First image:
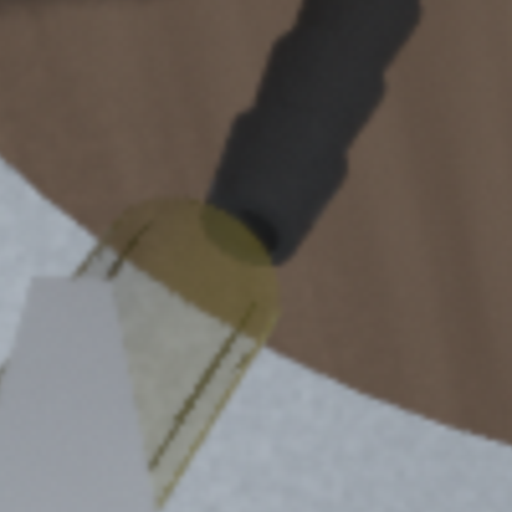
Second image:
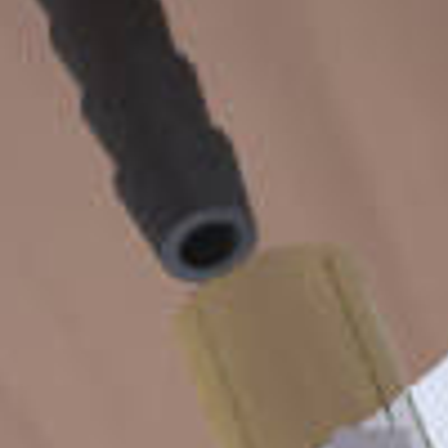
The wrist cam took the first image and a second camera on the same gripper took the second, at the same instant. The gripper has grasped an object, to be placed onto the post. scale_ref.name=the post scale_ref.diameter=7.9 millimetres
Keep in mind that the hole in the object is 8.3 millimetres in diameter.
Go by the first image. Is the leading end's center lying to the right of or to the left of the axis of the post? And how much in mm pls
1.8 mm left
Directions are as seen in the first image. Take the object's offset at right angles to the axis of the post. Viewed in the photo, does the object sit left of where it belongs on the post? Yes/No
Yes
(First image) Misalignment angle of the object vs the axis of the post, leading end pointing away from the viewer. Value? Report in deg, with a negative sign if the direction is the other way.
17
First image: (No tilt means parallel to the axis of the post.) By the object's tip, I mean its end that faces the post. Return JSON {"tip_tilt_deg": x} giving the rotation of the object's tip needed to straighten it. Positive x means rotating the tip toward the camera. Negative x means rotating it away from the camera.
{"tip_tilt_deg": 17}
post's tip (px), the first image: (248, 231)
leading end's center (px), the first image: (190, 278)
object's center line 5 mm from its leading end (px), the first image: (160, 322)
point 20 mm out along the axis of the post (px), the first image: (118, 492)
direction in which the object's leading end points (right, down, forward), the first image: [0.36, -0.46, 0.81]
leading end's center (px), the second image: (264, 290)
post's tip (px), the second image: (209, 245)
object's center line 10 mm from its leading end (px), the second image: (323, 440)
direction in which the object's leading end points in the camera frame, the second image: [-0.37, -0.86, 0.35]
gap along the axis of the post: 4.7 mm
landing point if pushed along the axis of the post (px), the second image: (239, 237)
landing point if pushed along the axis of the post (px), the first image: (219, 222)
